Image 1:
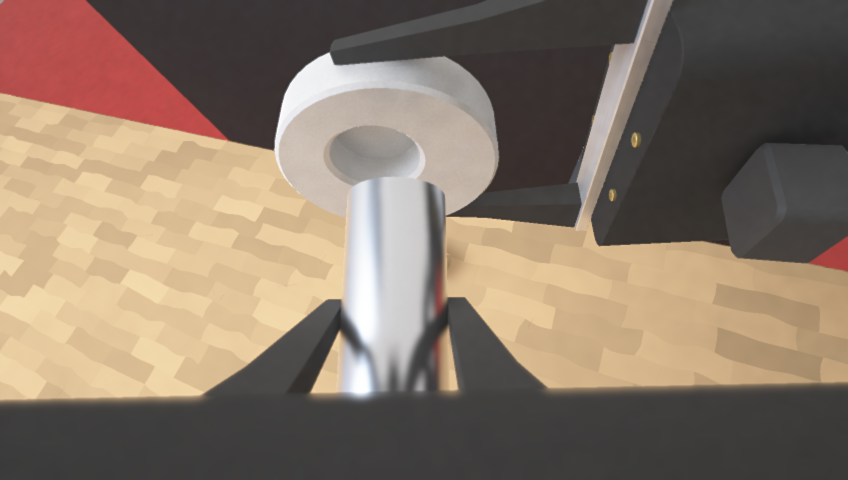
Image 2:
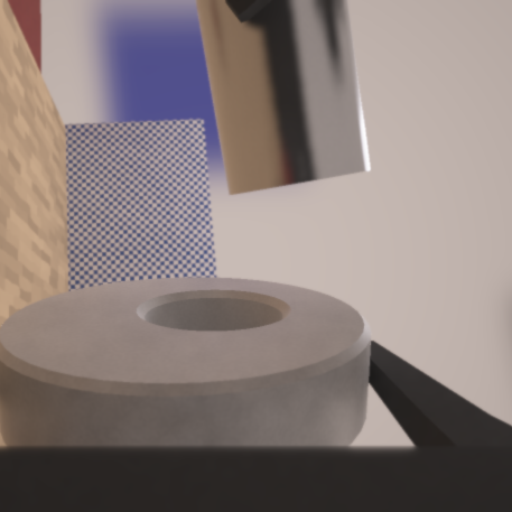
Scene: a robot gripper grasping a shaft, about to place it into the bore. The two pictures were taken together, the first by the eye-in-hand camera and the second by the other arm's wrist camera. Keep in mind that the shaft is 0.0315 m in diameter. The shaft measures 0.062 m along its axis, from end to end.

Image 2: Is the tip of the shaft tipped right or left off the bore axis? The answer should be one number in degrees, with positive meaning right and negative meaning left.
10
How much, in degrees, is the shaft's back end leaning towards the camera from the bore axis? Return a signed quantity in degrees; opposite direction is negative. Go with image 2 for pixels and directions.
-1
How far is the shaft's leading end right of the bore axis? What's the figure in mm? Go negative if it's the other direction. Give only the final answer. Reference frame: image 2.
20
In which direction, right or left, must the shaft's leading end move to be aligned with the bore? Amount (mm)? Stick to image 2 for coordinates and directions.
Left, 20 mm
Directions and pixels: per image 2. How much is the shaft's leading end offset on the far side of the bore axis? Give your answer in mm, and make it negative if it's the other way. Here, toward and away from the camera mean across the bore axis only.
-12
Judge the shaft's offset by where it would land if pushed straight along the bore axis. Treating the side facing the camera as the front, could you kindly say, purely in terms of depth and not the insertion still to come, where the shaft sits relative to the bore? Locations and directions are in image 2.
In front of it
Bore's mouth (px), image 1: [375, 161]
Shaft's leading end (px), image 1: [396, 198]
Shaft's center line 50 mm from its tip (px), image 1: [394, 359]
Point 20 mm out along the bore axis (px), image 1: [372, 202]
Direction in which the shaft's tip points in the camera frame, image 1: [-0.01, -0.95, 0.33]
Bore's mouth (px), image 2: [213, 307]
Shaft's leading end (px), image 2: [297, 183]
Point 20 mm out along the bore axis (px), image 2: [213, 232]
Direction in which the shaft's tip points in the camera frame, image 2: [0.17, 0.97, 0.14]
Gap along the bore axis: 33 mm
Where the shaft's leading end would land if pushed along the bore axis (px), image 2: [294, 321]
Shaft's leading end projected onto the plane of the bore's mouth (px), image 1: [398, 123]
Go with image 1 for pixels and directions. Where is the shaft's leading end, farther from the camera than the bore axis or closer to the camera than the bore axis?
Closer
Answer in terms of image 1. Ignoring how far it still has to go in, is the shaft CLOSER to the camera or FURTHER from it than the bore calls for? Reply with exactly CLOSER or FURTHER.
CLOSER
